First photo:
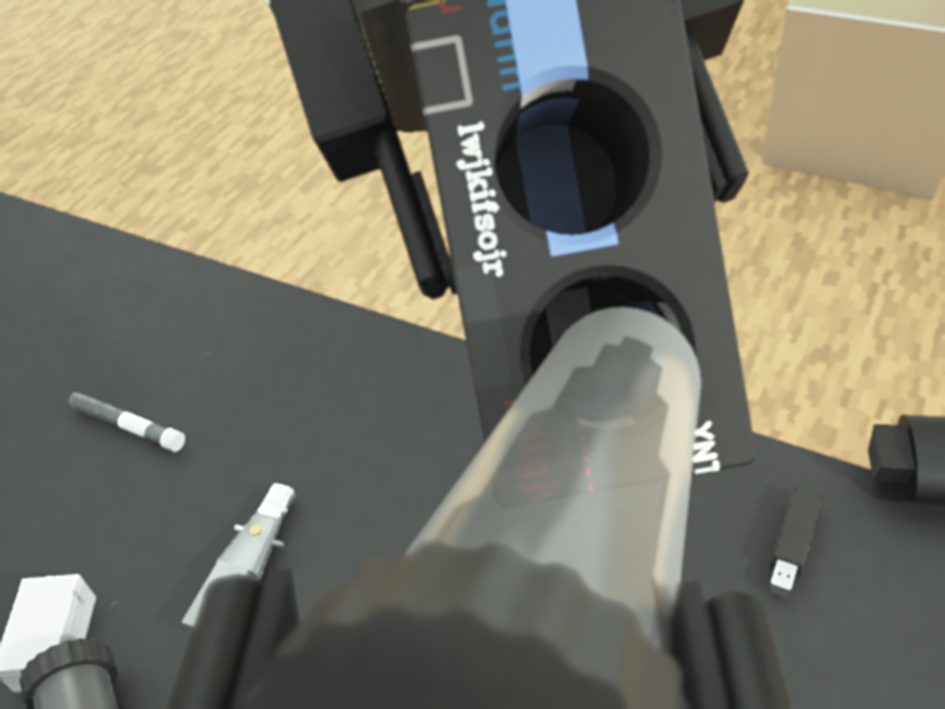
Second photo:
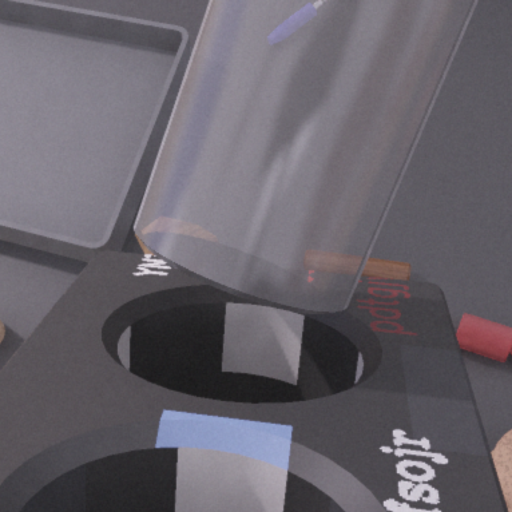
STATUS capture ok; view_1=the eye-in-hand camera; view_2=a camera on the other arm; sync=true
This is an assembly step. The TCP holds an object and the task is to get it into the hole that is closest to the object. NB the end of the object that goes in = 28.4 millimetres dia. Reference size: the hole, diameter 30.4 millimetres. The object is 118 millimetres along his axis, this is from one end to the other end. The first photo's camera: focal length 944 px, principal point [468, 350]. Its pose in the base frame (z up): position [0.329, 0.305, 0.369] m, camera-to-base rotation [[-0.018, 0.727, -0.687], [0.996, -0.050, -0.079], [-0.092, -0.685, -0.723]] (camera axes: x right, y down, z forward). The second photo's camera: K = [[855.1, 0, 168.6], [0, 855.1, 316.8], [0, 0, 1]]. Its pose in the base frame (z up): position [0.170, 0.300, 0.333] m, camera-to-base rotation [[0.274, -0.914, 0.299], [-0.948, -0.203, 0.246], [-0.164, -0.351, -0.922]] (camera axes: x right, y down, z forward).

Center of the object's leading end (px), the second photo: [238, 270]
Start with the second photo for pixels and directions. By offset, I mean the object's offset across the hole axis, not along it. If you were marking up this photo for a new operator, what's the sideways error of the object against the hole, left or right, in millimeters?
Left, 0.9 mm
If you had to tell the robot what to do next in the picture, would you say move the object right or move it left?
I'd say move it right.
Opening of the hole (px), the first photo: [607, 353]
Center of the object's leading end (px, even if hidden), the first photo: [623, 380]
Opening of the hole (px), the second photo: [240, 335]
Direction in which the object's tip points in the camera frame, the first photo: [0.26, -0.25, 0.93]
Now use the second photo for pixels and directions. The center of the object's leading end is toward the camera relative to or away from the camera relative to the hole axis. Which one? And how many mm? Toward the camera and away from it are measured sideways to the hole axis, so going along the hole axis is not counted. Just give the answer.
Away, 5.1 mm
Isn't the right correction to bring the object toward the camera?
Yes
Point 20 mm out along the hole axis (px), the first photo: [621, 360]
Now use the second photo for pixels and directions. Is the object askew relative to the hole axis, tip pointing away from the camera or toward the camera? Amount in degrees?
Toward, 7.3 deg
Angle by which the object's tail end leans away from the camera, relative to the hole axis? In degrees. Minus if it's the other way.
7.3
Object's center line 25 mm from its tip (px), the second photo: [312, 75]
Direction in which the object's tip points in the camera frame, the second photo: [-0.32, 0.90, 0.29]
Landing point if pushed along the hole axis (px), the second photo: [234, 318]
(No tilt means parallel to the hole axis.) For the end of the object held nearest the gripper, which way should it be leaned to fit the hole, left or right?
left
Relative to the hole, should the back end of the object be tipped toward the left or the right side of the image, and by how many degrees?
Toward the left side, 16.1 degrees
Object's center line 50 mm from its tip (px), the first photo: [585, 478]
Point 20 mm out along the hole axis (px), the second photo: [253, 176]
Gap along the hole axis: 6.6 mm
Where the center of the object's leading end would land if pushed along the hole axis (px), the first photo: [618, 377]
